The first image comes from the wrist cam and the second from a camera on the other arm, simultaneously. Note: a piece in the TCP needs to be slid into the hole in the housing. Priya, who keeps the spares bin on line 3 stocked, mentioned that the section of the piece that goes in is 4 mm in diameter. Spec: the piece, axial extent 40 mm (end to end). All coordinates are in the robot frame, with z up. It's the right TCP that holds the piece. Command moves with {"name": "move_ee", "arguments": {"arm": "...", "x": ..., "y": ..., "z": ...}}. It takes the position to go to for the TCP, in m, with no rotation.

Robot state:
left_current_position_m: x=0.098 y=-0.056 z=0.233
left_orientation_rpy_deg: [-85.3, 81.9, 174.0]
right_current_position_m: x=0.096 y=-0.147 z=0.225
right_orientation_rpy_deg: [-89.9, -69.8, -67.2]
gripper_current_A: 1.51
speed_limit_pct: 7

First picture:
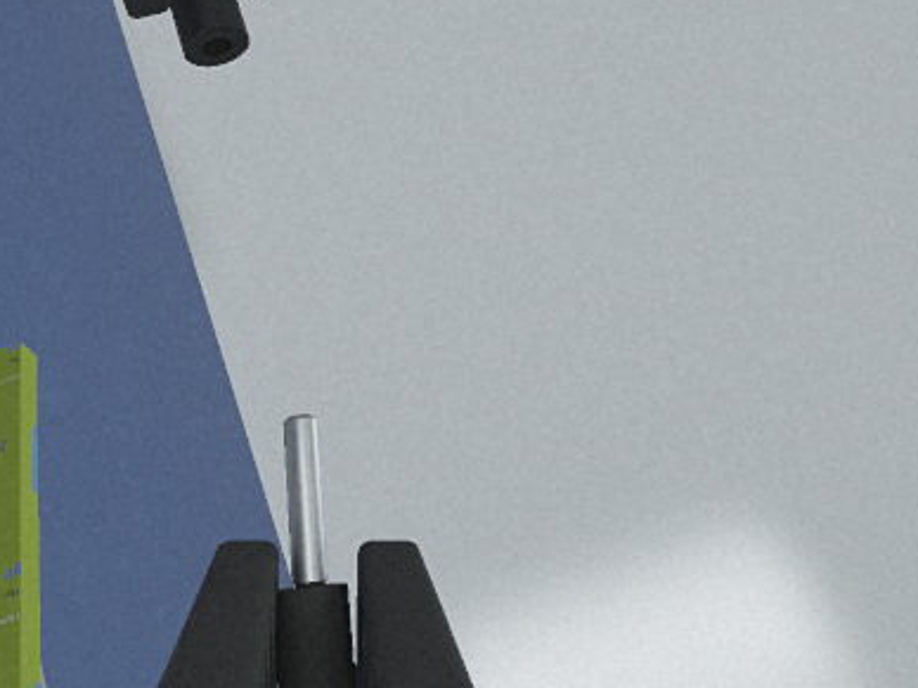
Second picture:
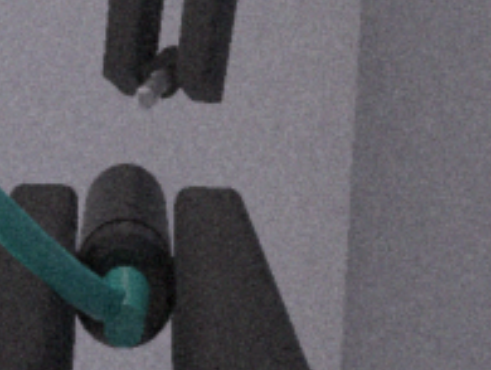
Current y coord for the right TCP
-0.147 m
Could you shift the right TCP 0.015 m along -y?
{"name": "move_ee", "arguments": {"arm": "right", "x": 0.096, "y": -0.162, "z": 0.225}}
